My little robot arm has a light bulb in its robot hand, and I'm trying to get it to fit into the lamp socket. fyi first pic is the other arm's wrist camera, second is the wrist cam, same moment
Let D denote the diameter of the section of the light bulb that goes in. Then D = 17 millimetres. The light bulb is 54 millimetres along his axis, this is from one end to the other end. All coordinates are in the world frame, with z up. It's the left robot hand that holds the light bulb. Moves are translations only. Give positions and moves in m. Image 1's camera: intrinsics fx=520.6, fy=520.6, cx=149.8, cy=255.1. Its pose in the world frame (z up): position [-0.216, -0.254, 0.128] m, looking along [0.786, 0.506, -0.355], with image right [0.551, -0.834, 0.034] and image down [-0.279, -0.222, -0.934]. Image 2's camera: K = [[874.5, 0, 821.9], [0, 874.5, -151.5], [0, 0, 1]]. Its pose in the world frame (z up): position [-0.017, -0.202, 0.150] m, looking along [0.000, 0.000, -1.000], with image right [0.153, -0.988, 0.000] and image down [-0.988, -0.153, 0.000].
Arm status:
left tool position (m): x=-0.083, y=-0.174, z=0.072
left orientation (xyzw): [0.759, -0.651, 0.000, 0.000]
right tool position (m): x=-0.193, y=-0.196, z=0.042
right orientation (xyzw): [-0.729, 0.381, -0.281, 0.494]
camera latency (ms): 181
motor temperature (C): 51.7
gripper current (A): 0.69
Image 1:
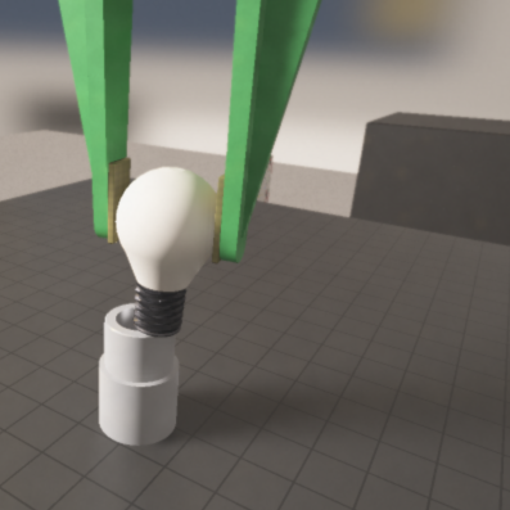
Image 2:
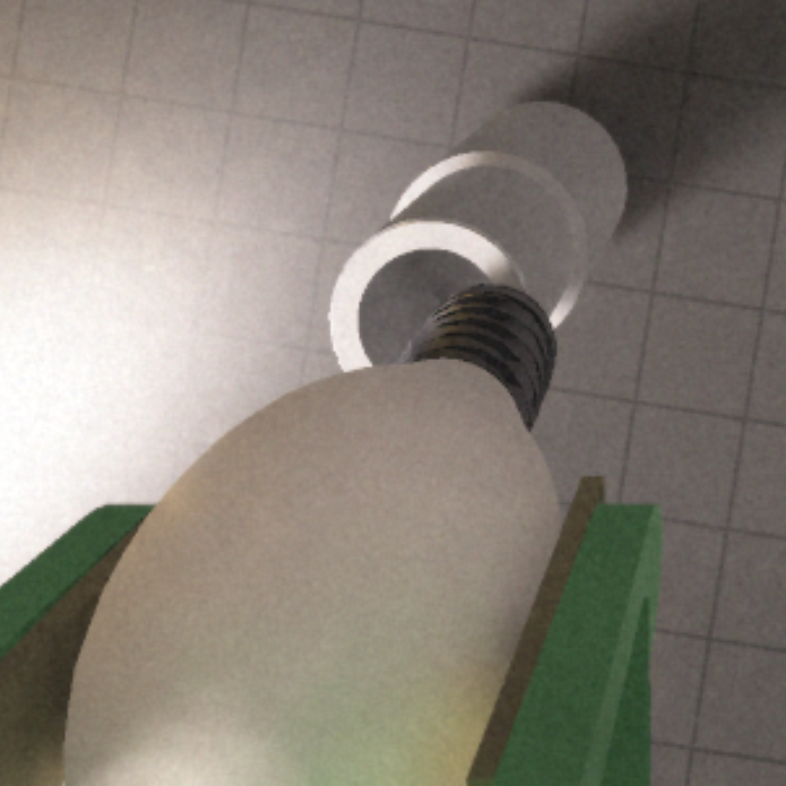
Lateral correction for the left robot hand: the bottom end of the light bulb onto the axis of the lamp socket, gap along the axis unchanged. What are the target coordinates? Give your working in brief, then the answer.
Now at x=-0.083, y=-0.174, z=0.072
Move by x=0.002, y=0.008, z=0.000
x: -0.083 + 0.002 = -0.081
y: -0.174 + 0.008 = -0.166
z: 0.072 + 0.000 = 0.072
Answer: x=-0.081, y=-0.166, z=0.072
